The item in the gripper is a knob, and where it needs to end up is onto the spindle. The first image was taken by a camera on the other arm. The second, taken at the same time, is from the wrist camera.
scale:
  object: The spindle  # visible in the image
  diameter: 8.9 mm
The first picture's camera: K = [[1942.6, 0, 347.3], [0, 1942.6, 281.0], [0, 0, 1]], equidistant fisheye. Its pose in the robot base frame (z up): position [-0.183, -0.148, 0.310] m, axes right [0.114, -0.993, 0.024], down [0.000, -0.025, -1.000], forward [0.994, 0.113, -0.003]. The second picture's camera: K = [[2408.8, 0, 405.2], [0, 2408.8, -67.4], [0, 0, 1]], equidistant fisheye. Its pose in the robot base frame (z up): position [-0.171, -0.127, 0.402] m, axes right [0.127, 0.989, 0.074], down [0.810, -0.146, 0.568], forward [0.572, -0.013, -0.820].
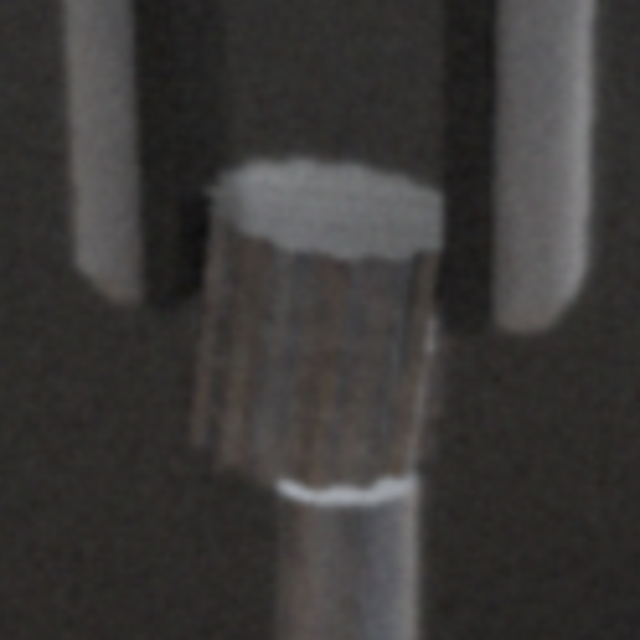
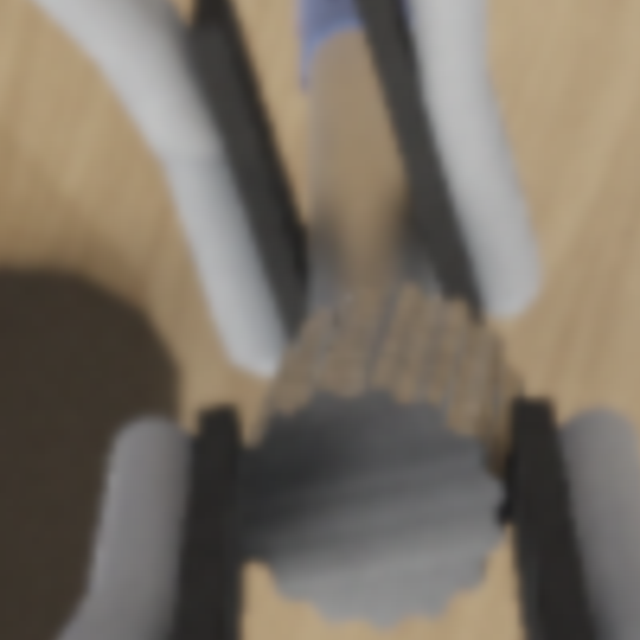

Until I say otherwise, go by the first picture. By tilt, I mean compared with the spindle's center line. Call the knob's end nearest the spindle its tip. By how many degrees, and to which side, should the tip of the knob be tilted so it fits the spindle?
7° to the right

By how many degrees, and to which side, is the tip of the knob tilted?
7° to the left

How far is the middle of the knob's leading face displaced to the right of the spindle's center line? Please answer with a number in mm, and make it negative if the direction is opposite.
-2

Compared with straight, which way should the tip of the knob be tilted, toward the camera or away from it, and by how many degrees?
Toward the camera, 10°

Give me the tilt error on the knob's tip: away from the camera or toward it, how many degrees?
Away from the camera, 10°

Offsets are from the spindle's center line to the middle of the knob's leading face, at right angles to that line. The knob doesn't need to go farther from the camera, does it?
Yes, it does.

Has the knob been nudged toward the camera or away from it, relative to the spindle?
Toward it
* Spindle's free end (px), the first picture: (347, 481)
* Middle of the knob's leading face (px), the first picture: (307, 429)
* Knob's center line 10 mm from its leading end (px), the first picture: (326, 277)
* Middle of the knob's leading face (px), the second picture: (400, 400)
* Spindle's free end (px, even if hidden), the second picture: (382, 435)
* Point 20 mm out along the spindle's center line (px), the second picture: (395, 631)
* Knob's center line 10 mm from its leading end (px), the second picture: (378, 475)
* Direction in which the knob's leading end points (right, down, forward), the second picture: [0.12, -0.24, 0.96]
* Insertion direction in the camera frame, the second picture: [-0.04, -0.37, 0.93]
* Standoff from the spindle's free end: 5 mm
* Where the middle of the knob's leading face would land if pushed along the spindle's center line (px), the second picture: (396, 355)
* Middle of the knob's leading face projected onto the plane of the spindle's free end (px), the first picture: (307, 510)

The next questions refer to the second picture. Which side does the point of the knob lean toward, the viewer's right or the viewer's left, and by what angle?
The viewer's right, 9°

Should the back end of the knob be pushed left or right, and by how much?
Right, 9°
